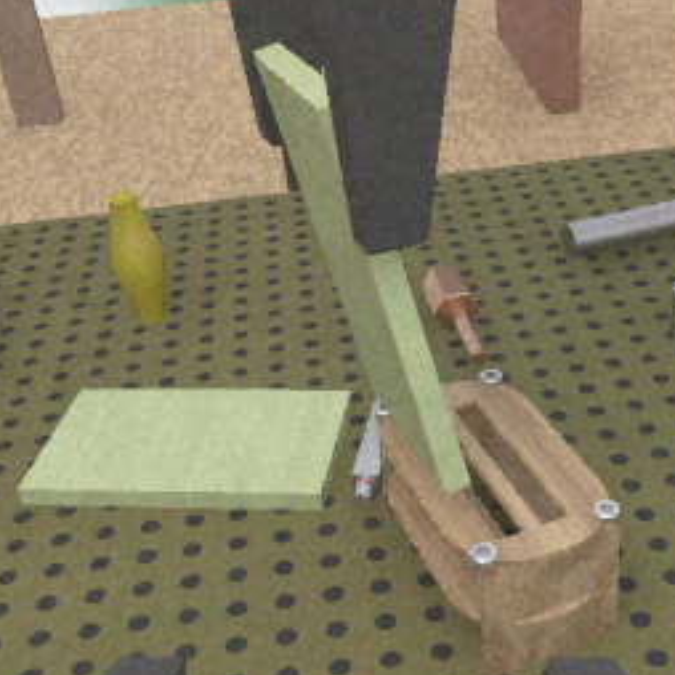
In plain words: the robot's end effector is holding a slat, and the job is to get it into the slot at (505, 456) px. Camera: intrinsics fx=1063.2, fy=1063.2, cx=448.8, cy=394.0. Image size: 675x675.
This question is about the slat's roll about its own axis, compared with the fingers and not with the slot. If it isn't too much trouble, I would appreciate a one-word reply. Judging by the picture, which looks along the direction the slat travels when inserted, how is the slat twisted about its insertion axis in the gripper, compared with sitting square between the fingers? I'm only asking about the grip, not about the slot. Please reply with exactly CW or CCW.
CW
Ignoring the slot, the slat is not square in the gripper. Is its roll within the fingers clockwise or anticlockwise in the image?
Clockwise
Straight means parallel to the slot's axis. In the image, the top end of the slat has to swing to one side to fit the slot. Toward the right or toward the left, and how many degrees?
Toward the right, 10.9°
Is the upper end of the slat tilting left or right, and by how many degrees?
Left, 10.9 degrees
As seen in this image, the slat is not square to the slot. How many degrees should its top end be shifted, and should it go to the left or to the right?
10.9 degrees, to the right
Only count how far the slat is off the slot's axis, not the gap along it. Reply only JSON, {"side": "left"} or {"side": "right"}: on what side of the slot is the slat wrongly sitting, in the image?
{"side": "left"}
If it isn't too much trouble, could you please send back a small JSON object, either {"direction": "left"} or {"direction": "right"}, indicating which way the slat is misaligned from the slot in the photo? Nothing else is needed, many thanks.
{"direction": "left"}
